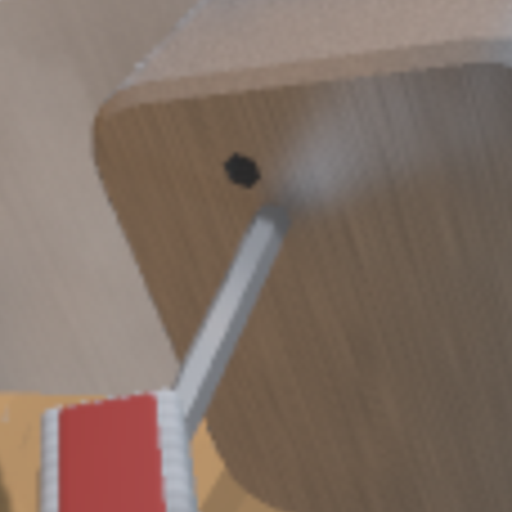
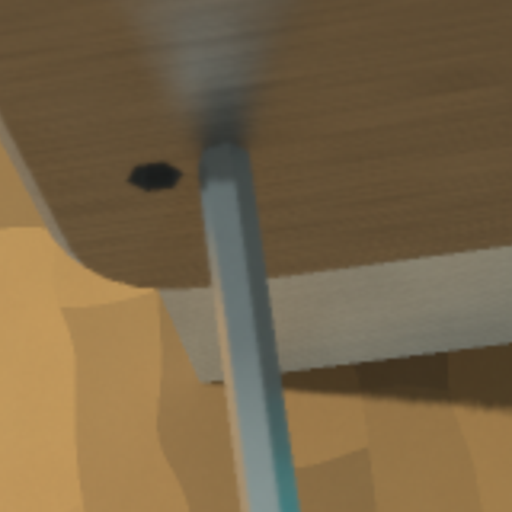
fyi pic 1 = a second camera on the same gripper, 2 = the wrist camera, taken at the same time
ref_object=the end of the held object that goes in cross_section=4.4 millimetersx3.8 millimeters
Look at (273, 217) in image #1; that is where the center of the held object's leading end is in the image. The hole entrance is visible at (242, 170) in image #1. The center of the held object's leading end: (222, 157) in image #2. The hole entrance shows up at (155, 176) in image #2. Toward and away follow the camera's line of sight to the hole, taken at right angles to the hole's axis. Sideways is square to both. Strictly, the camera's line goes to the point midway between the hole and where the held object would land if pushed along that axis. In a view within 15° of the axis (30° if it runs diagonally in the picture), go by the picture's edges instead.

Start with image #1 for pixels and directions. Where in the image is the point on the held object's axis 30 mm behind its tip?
(188, 398)
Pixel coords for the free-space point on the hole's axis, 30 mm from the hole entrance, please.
(112, 332)
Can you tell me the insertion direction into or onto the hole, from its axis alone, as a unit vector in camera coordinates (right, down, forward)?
[0.51, -0.66, 0.56]
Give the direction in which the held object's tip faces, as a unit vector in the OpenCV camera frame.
[0.37, -0.71, 0.59]
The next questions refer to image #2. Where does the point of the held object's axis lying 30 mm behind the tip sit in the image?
(265, 477)
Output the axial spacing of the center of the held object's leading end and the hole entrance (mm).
0 mm
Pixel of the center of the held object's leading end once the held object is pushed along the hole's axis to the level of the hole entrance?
(222, 152)
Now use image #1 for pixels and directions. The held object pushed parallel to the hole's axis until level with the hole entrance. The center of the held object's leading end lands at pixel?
(274, 215)
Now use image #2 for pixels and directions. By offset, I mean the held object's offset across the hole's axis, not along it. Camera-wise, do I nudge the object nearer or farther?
farther
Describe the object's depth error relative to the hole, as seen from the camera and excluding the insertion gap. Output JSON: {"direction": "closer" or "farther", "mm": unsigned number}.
{"direction": "closer", "mm": 3}
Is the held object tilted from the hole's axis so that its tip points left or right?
left
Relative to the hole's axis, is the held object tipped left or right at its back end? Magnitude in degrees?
right, 3°
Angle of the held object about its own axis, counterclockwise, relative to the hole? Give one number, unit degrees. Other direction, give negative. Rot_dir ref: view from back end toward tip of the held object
6
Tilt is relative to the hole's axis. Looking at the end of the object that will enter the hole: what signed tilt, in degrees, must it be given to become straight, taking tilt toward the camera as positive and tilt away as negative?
8°
